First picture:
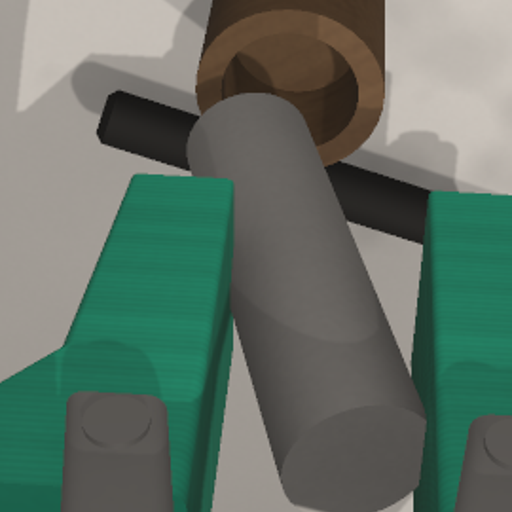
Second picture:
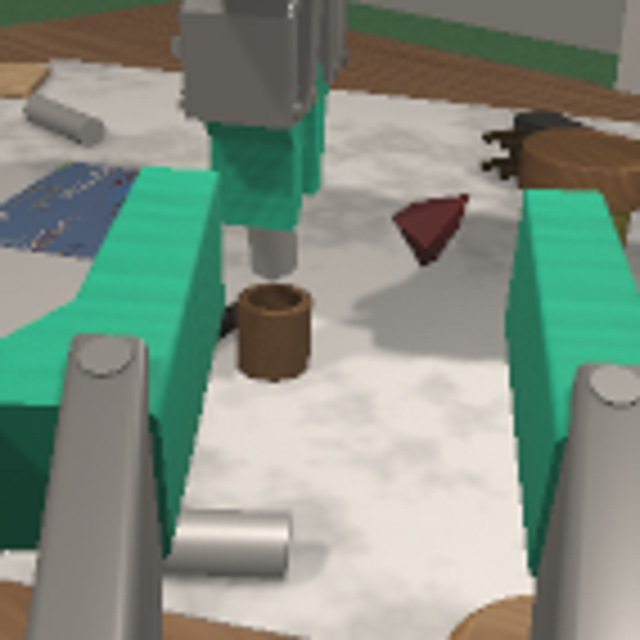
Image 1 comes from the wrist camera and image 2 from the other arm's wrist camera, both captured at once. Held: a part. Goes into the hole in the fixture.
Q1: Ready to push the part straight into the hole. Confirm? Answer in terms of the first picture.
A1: No. Tilt the part's tail end 16° to the left, pivoting on its tip. Move the part 3.7 mm to the right and 1.6 mm toward the viewer. Then push it straight in.
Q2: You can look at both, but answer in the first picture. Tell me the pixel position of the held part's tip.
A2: [248, 144]
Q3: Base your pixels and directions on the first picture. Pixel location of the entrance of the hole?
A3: [290, 93]
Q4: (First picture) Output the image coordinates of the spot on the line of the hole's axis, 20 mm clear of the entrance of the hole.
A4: [278, 203]
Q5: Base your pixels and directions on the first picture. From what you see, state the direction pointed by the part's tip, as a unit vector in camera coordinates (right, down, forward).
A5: [-0.24, -0.58, 0.78]
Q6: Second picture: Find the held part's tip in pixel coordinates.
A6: [274, 263]
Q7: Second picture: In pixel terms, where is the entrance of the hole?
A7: [274, 298]
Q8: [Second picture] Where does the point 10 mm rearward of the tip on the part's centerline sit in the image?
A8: [272, 234]
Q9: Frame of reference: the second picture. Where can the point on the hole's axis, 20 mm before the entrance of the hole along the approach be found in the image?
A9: [277, 229]
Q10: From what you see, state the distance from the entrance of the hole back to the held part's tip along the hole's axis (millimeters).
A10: 8.4 mm
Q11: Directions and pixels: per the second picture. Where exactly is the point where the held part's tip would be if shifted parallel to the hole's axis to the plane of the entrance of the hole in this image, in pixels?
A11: [273, 292]
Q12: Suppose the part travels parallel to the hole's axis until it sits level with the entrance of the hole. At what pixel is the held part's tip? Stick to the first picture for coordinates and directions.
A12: [254, 101]
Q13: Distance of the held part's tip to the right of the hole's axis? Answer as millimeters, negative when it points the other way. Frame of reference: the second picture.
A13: -0.4
